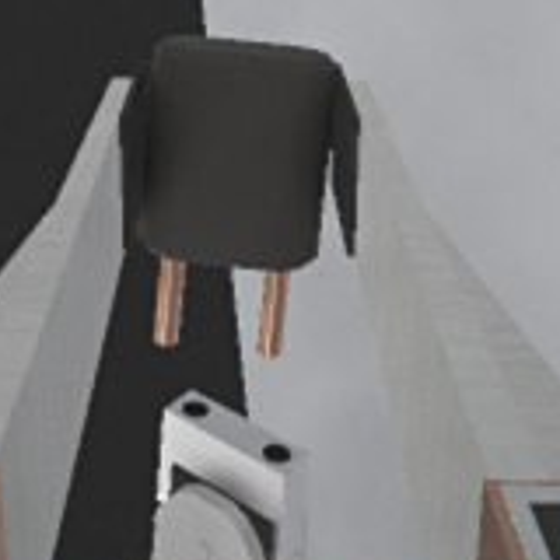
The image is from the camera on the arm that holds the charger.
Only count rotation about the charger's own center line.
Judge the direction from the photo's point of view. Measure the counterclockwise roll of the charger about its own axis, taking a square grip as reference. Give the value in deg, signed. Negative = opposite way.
0
